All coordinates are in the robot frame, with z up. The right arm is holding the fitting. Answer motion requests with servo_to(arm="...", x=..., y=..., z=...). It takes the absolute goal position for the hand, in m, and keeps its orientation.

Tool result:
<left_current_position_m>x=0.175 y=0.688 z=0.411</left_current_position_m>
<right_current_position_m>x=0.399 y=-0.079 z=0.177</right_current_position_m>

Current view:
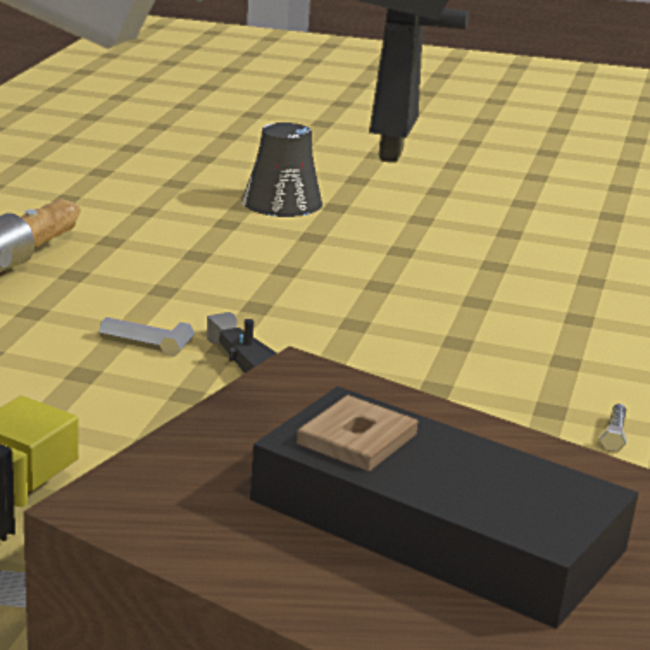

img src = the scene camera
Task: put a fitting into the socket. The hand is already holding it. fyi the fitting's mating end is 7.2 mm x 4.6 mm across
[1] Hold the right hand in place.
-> servo_to(arm="right", x=0.399, y=-0.079, z=0.177)

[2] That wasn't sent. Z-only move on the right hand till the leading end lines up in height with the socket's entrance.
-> servo_to(arm="right", x=0.399, y=-0.079, z=0.111)
